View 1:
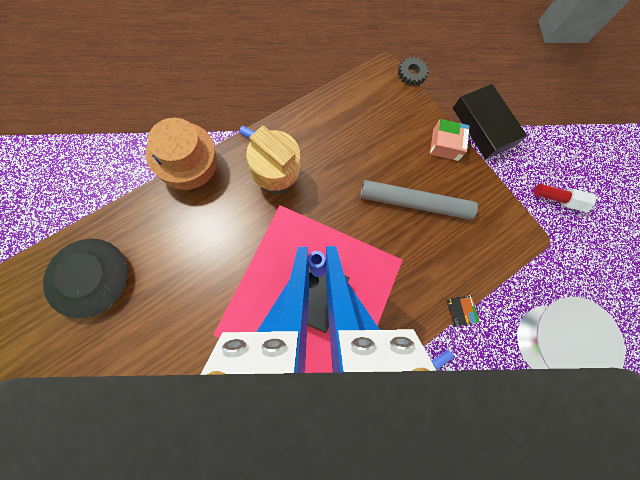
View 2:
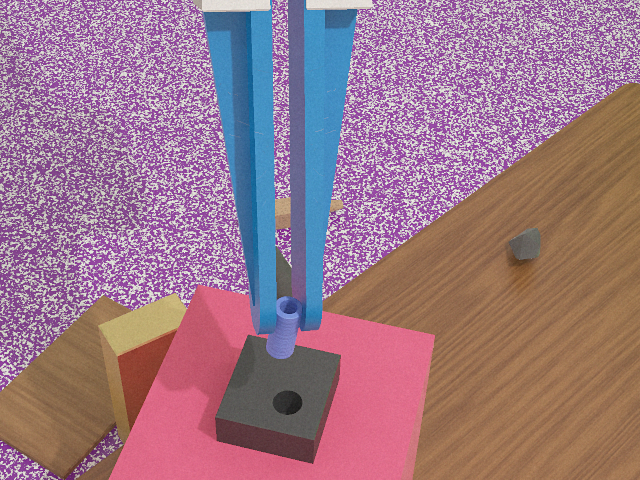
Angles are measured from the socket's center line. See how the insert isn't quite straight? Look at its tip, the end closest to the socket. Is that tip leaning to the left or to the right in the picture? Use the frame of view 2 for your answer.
Left
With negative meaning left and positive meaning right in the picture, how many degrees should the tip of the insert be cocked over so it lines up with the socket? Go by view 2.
7°
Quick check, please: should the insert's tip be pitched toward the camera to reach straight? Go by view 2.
Yes
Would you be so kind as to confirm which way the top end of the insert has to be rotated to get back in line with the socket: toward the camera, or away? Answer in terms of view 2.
Away
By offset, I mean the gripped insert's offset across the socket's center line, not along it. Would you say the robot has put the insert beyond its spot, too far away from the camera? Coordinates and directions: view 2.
No
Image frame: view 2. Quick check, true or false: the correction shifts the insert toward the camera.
False
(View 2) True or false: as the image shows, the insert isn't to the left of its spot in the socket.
False
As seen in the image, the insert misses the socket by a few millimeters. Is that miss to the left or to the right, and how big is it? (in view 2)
To the left, 2.4 mm
